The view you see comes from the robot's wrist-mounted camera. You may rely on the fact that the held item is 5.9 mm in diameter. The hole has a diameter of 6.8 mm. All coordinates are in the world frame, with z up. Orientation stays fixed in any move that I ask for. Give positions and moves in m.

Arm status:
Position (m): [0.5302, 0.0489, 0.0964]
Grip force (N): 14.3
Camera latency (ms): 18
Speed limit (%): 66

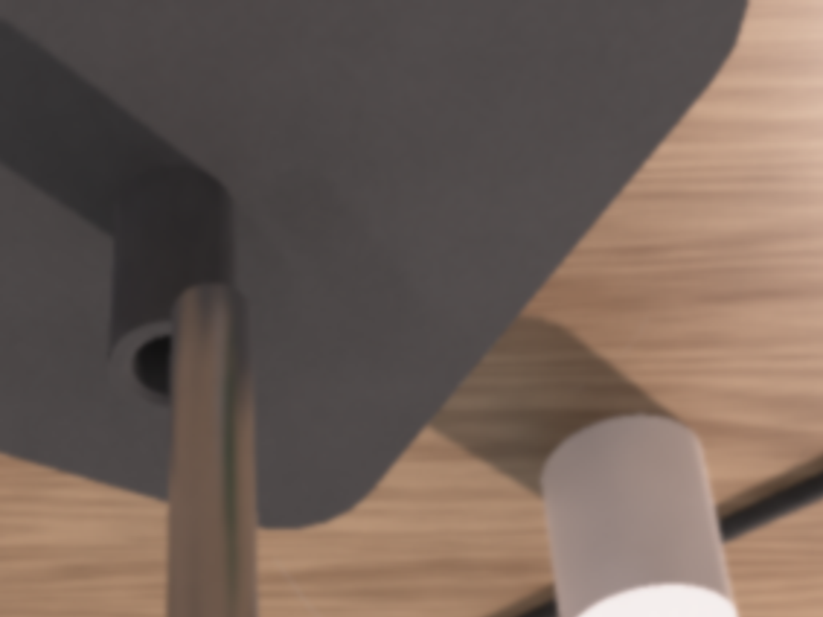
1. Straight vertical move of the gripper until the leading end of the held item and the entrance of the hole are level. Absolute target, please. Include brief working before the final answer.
Now at [0.5302, 0.0489, 0.0964]
Move by [0.0000, 0.0000, -0.0063]
x: 0.5302 + 0.0000 = 0.5302
y: 0.0489 + 0.0000 = 0.0489
z: 0.0964 - 0.0063 = 0.0901
Answer: [0.5302, 0.0489, 0.0901]
